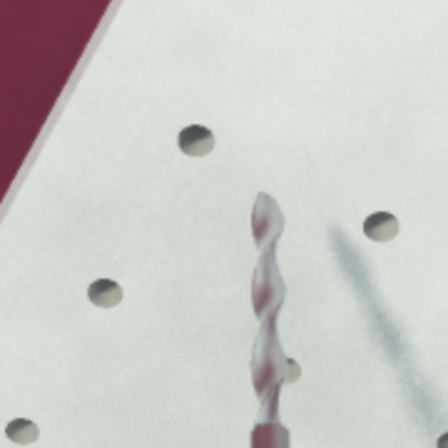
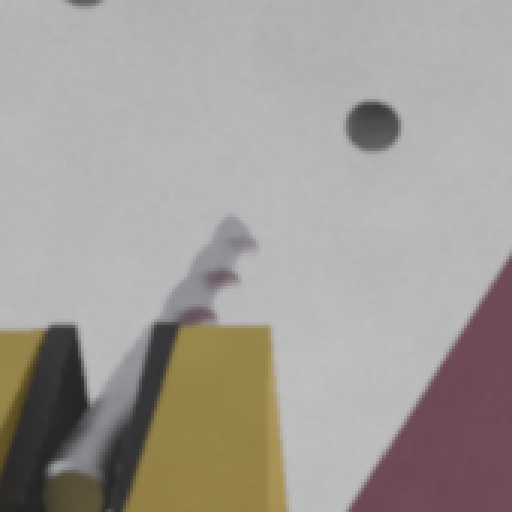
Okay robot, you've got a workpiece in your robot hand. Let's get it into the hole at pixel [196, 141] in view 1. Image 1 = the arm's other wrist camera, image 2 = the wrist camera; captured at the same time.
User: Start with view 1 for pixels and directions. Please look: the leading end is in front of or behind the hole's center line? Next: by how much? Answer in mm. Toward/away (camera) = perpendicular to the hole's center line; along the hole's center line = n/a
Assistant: In front, 4 mm
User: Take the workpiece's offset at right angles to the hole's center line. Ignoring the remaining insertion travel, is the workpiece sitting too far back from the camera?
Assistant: No.
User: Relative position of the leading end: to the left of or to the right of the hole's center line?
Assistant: Right
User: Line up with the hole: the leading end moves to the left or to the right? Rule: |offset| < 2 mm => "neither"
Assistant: Left
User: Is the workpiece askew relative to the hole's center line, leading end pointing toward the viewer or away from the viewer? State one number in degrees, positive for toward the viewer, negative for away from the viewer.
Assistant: 13
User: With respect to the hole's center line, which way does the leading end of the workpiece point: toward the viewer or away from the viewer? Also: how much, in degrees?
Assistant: Toward, 13°
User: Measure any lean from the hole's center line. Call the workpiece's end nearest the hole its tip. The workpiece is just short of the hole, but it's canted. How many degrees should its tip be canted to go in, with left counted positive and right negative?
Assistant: -4°
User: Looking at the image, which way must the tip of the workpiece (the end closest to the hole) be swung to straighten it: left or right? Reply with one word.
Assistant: right
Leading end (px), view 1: x=268, y=201
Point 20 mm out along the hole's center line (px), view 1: x=181, y=227
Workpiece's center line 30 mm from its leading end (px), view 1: x=269, y=410
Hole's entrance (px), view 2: x=372, y=126
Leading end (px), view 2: x=240, y=235
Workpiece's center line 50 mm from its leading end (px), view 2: x=110, y=439
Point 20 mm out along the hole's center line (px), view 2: x=364, y=223
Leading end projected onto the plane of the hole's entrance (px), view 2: x=258, y=149
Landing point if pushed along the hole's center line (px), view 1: x=274, y=126
